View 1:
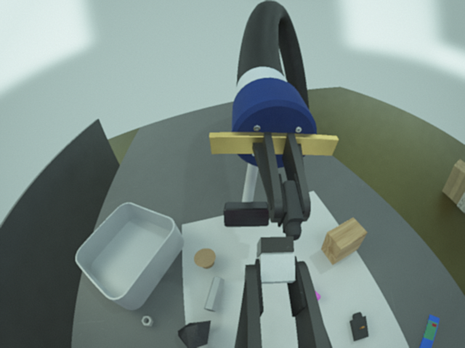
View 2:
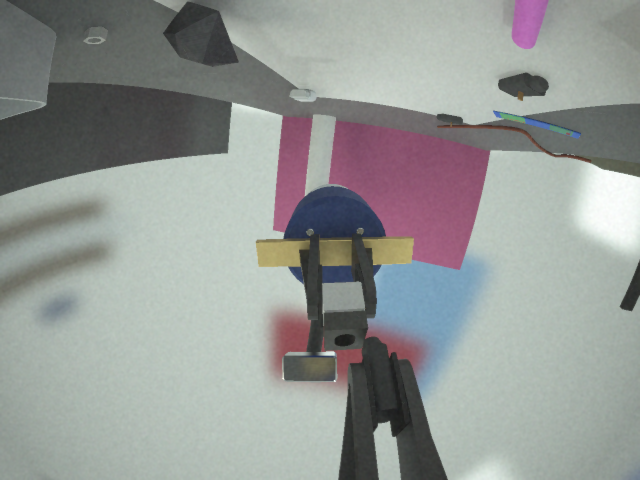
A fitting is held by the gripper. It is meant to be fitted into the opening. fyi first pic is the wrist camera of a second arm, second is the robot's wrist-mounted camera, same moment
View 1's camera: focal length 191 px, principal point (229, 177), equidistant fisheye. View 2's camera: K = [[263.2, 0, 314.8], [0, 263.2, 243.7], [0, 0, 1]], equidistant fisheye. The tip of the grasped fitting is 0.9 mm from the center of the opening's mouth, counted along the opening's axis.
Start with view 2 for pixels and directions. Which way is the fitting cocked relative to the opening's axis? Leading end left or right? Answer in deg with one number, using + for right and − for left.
-1.6

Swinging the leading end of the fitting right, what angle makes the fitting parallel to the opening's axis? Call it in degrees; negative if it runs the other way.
+1.6

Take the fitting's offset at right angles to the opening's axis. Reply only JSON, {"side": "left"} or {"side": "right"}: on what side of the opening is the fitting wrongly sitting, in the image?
{"side": "right"}

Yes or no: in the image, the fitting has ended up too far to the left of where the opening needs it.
No

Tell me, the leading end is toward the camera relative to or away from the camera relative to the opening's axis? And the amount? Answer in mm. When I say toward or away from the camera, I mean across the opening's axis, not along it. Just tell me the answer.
away, 4.2 mm

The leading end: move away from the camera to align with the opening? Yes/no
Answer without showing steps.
no

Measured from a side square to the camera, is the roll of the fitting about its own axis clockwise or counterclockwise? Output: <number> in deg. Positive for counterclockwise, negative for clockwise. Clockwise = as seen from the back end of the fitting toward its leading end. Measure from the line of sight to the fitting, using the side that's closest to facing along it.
-13.2

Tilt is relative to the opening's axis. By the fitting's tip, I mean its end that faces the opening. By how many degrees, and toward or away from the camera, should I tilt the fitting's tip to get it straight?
9.5 degrees, toward the camera.

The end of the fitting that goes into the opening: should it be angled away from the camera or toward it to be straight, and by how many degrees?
Toward the camera, 9.5°
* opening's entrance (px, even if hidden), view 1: (273, 240)
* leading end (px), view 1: (294, 237)
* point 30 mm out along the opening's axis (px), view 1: (271, 193)
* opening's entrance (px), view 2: (344, 340)
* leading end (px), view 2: (370, 342)
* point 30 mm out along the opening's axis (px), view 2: (350, 409)
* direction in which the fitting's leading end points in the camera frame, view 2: [-0.02, -0.57, 0.82]
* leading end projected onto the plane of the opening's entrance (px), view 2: (370, 340)
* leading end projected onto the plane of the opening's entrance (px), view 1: (294, 239)

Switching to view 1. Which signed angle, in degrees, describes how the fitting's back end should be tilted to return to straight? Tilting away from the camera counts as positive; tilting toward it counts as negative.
-9.4°

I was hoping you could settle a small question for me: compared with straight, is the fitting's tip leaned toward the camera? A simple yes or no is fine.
Yes
